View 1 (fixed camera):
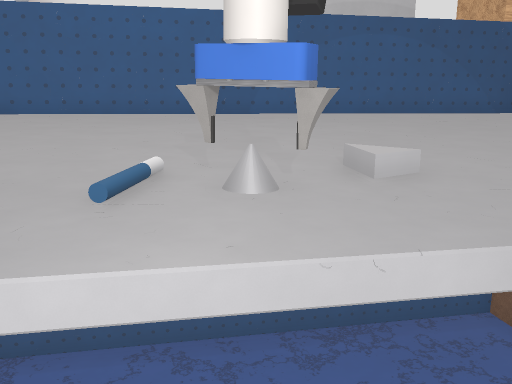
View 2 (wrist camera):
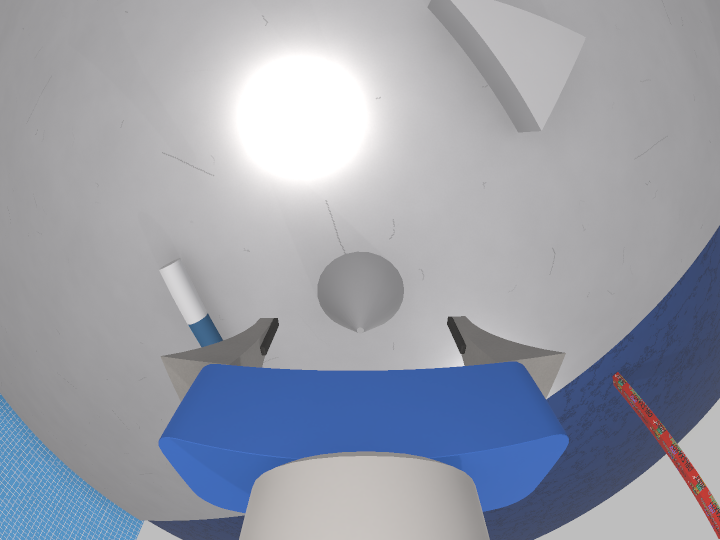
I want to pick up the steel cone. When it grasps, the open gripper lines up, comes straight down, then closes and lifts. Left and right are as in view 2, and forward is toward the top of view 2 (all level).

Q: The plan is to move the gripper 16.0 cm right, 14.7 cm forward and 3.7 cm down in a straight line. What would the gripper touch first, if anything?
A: The triangular solid steel block
